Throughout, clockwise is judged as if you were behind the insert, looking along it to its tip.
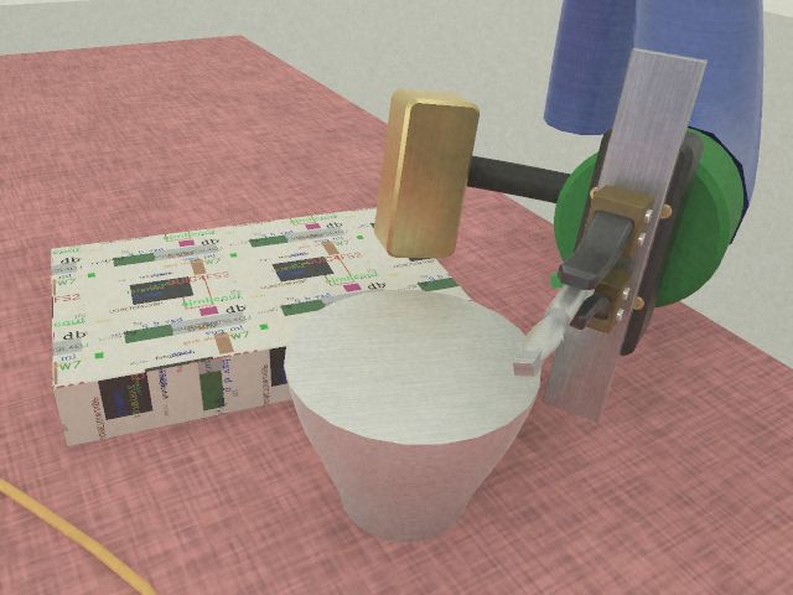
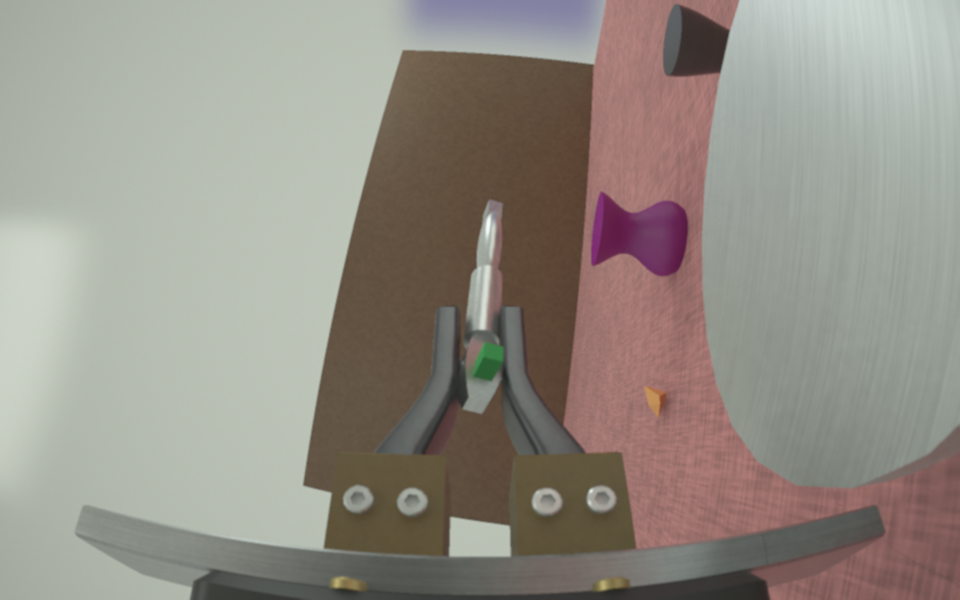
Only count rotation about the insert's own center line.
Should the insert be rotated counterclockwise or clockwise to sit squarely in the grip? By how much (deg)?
counterclockwise, 18°
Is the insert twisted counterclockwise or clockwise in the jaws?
clockwise
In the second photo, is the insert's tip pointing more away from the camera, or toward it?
away
